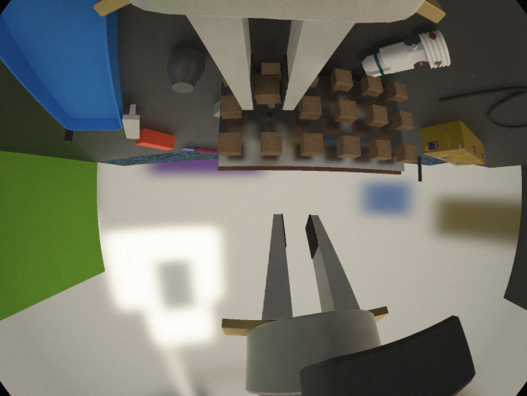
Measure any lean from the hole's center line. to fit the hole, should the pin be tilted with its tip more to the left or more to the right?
left
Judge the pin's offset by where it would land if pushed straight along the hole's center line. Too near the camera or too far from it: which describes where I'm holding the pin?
Too near the camera.
